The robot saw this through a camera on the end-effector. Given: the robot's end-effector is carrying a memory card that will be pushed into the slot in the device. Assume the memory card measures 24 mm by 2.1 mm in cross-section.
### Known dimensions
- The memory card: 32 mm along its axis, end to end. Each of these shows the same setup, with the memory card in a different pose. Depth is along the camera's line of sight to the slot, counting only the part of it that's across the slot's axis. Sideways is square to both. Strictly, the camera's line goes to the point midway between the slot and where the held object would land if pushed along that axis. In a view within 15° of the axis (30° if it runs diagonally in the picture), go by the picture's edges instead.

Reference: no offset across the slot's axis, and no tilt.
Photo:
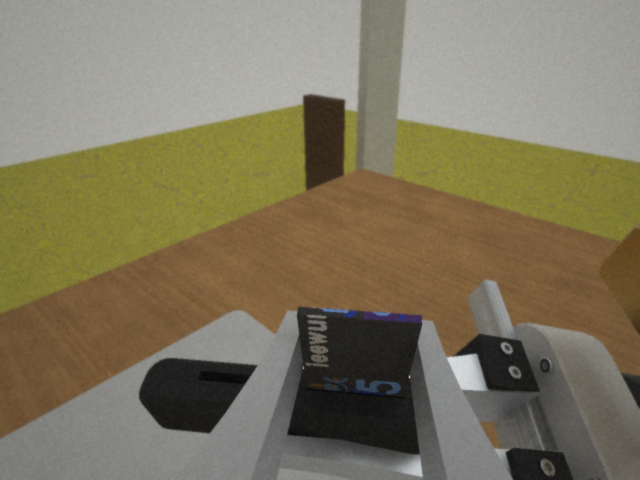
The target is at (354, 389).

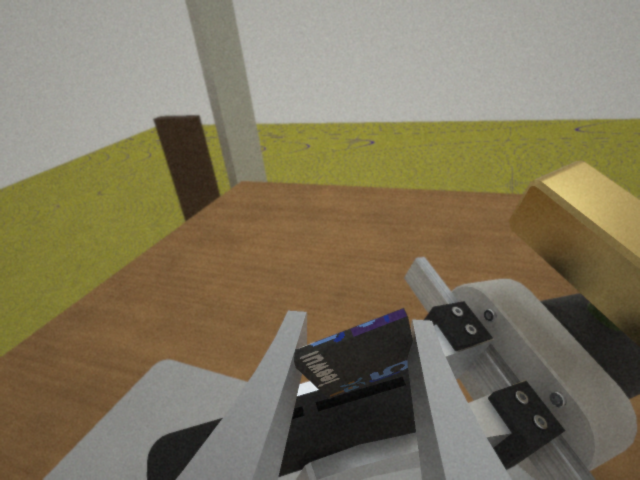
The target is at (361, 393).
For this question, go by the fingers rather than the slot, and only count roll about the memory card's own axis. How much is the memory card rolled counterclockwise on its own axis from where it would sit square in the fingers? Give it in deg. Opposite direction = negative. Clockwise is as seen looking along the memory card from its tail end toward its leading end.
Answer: 22
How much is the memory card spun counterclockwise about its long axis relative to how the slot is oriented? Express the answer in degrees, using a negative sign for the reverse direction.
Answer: -1
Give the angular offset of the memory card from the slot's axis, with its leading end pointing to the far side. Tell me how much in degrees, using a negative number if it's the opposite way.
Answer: 13

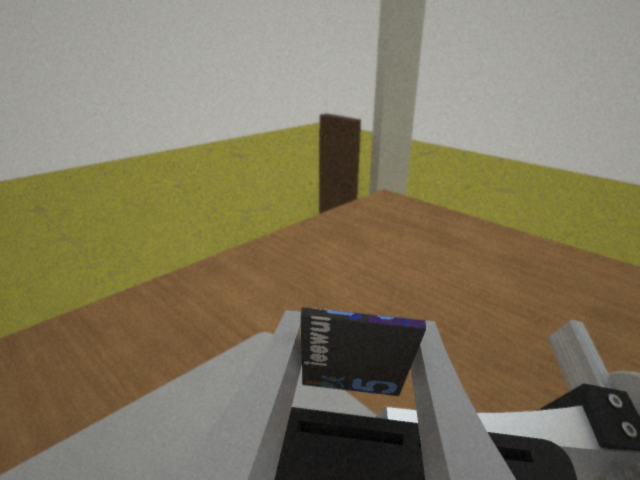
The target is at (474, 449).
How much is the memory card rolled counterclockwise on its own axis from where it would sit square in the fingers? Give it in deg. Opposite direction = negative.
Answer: 0
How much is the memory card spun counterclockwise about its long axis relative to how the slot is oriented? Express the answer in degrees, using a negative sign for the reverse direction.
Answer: 2
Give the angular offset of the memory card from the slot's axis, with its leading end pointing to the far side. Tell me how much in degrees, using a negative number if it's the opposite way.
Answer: 3

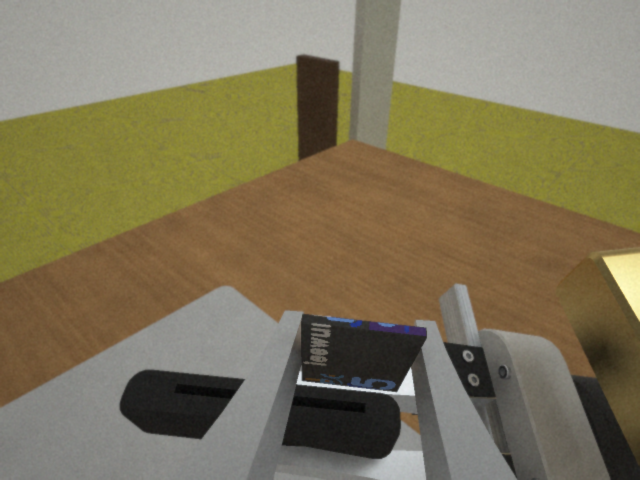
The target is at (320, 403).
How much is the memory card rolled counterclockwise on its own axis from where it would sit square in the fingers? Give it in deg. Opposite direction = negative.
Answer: 0
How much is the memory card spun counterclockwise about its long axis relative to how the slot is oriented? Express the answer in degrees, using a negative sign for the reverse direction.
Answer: 0
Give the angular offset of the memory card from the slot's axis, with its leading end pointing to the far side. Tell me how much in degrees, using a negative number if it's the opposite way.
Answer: 1

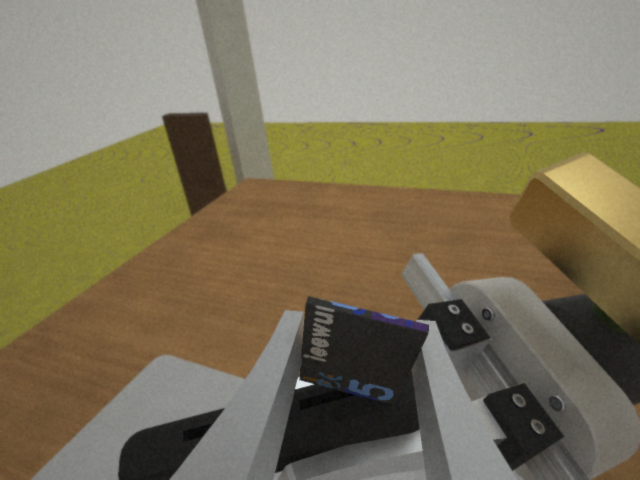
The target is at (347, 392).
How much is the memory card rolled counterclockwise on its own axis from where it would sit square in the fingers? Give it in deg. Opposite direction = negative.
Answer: -7
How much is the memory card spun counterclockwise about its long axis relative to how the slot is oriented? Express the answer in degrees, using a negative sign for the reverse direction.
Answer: -28
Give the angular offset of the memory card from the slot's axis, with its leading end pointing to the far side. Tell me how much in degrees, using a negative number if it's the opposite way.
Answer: -1

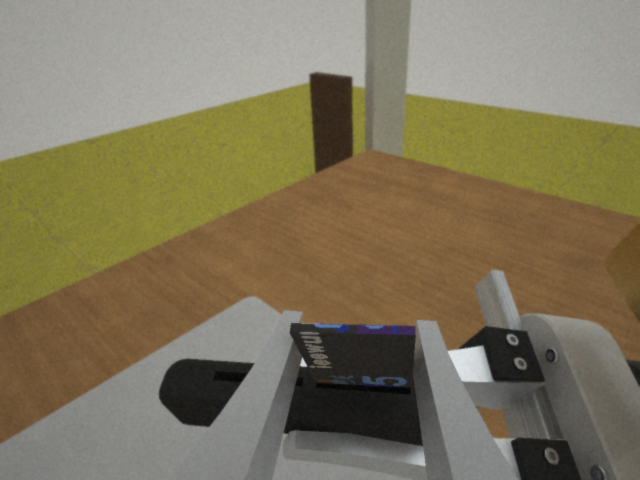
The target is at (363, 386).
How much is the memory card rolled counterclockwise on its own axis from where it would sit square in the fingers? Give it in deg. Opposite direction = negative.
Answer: 0
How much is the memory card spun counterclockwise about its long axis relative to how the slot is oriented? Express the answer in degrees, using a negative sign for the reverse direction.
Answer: 0
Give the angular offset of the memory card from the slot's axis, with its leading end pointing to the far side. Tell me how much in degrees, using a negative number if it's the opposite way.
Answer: 6
